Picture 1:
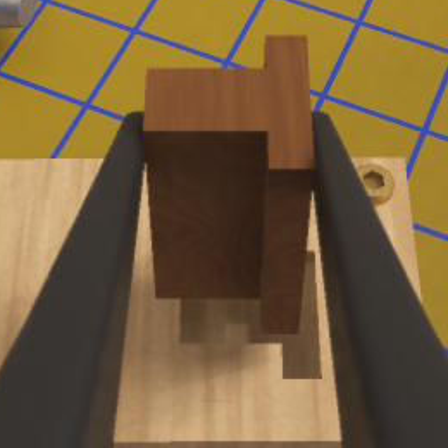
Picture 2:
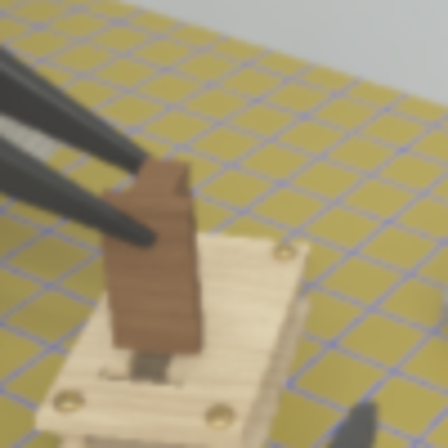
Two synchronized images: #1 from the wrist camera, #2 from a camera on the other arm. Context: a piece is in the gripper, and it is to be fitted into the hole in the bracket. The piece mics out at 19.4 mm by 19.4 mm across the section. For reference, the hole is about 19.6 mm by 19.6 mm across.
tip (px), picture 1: [226, 268]
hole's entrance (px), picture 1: [248, 312]
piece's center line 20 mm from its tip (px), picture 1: [227, 189]
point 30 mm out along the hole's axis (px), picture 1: [251, 196]
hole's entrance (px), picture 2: [152, 355]
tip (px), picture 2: [168, 326]
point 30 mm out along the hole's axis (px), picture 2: [142, 248]
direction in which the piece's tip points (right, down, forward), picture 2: [-0.07, 0.83, 0.55]
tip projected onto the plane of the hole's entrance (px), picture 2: [170, 349]
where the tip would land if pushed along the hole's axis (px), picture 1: [226, 291]

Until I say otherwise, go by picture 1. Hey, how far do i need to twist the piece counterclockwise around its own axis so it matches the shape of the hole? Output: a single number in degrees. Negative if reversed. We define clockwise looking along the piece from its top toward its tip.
+0.1

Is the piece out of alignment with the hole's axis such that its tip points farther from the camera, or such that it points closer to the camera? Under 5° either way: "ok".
ok

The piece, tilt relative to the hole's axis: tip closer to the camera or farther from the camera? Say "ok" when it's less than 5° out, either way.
ok

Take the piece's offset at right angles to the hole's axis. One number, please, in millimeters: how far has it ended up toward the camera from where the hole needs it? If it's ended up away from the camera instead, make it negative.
-3.2 mm

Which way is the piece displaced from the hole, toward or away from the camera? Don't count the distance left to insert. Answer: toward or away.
away

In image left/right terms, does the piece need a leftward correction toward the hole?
No

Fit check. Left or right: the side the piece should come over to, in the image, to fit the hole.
Right

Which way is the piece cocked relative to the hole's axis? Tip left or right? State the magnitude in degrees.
0.4° left
